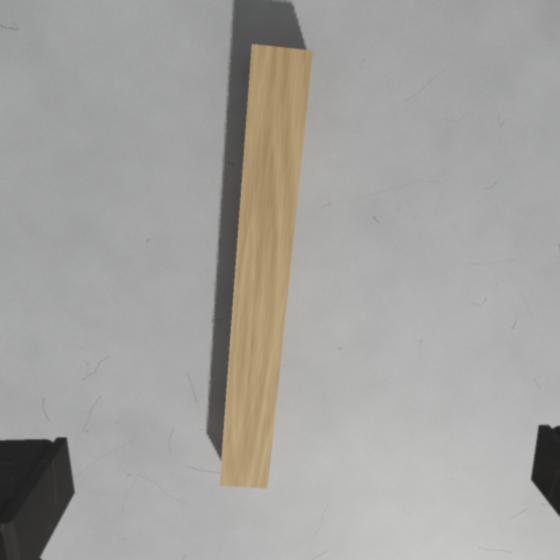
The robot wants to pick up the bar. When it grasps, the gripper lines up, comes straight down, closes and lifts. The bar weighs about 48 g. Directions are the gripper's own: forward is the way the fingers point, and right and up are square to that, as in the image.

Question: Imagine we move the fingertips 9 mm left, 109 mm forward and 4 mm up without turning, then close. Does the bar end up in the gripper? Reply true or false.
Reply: false

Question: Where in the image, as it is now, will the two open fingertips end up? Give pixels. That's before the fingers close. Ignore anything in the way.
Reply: [146, 292] and [380, 288]

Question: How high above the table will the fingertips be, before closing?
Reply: 26 mm
